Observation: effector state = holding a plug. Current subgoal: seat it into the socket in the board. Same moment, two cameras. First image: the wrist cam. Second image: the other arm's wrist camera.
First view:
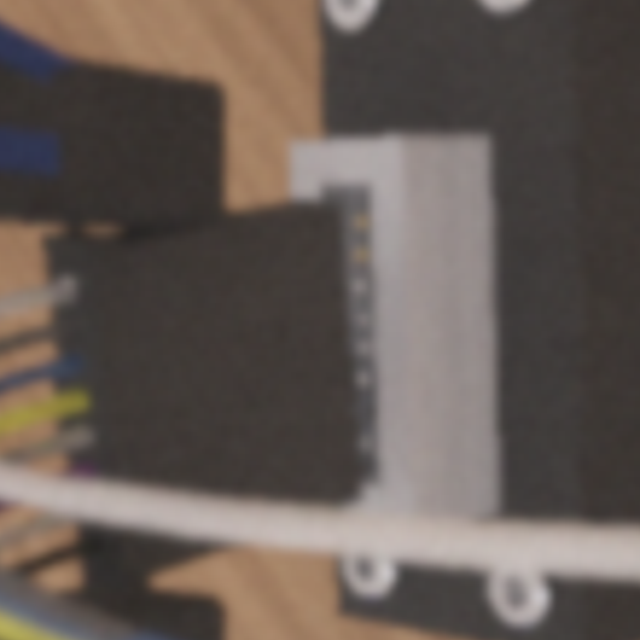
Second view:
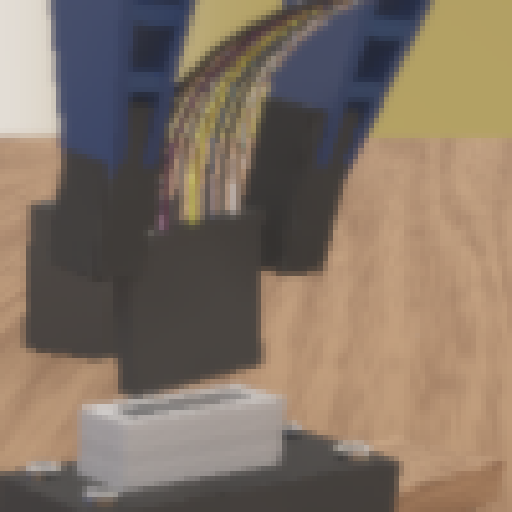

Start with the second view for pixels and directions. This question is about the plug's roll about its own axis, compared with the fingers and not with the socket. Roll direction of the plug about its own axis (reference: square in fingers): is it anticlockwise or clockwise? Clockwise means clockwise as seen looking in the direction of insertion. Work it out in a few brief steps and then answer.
Across its leading end, its midline runs from (126, 397) to (252, 363)
Square in the fingers, that would run from (130, 399) to (248, 362)
So it's rolled about 5° clockwise
Final answer: clockwise
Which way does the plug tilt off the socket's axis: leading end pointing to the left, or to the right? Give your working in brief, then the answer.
Leading end at (190, 380)
20 mm back along its center line: (186, 244)
If it were straight, that would be at (202, 242)
The difference has a component of 15.5 px to the left
At about 6.87 px/mm, that's 15.5 / 6.87 = 2.3 mm
Its back end leans asin(2.3 / 20) = 7° that way, so its leading end points to the right
Final answer: right
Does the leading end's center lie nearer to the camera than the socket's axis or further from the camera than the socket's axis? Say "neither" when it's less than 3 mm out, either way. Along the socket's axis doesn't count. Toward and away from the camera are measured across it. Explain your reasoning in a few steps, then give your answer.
The second view: leading end at (190, 380), socket at (183, 403)
The first view: leading end at (333, 349), socket at (349, 334)
Let g be the gap along the axis, d the offset away from the second view's camera, and s the offset to the right in the second view
s ≈ 0.7 mm
In the second view it looks 3.4 mm out along the axis: 0.97 g + 0.22 d = 3.4
In the first view it looks 1.0 mm across the axis (down is positive): -0.7 d - 0.71 s = 1.0
Solving: g = 4.0 mm, d = -2.1 mm
Final answer: neither
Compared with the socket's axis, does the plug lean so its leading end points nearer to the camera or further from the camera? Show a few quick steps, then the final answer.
If it were straight, the plug would be seen about 78° from end-on
It's seen about 75° from end-on
Its back end leans 78 - 75 = 3° nearer to the camera, so its leading end points further from the camera
Final answer: further
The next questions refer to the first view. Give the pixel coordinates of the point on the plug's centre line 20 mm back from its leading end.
(120, 407)
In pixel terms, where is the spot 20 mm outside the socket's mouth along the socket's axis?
(149, 357)
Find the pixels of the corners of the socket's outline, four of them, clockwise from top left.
(319, 183), (371, 182), (380, 487), (329, 480)
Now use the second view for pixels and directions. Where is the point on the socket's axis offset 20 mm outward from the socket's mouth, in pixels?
(194, 268)
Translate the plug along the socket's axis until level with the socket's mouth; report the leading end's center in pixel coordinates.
(188, 406)
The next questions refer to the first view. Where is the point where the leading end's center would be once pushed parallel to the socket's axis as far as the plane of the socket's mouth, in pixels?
(369, 344)
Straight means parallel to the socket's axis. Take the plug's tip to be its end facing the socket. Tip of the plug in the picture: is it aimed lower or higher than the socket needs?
higher
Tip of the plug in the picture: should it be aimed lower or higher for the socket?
lower
